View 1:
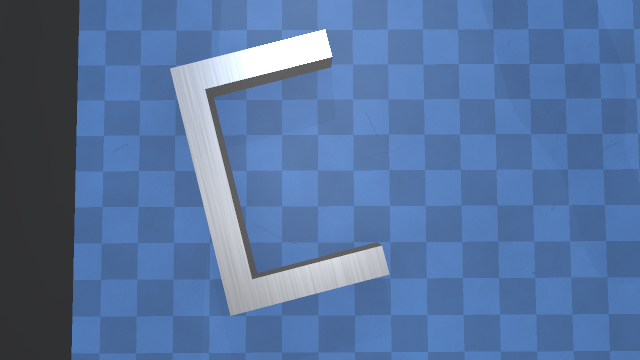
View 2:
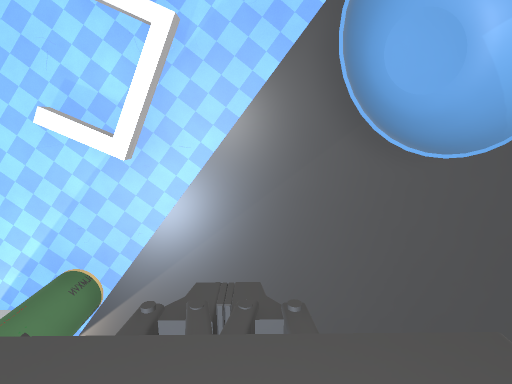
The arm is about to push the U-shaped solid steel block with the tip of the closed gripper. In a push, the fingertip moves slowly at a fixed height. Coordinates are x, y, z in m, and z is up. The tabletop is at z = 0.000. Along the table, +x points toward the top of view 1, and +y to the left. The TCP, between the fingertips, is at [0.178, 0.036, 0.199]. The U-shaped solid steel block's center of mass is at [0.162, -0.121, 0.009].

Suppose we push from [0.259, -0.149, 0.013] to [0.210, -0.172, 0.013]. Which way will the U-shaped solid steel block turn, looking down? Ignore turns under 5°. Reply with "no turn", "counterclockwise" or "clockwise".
clockwise
